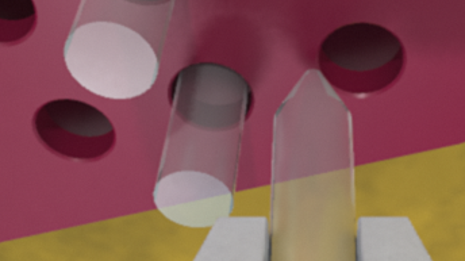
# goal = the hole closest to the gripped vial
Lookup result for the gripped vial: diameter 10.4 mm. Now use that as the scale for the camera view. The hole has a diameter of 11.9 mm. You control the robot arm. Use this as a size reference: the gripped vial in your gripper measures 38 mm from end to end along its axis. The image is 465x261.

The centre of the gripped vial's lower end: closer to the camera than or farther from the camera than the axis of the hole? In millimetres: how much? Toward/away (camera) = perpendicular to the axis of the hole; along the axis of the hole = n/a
farther, 1.1 mm
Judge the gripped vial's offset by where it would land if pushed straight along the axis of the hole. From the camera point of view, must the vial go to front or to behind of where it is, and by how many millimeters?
To front, 1.1 mm
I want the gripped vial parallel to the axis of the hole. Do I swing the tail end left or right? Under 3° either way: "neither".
neither
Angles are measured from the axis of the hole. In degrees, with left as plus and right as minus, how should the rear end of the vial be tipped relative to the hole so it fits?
+1.9°
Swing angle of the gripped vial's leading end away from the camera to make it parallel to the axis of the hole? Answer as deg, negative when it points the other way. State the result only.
3.0
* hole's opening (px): (360, 61)
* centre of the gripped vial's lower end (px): (312, 76)
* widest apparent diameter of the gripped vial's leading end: 19 px
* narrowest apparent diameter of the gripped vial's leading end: 15 px
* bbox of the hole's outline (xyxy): [318, 24, 403, 95]
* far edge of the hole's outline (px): (359, 95)
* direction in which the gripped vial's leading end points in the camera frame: [0.00, -0.79, 0.61]
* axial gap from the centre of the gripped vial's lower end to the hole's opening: 2.2 mm
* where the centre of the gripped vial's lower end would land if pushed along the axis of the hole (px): (313, 66)
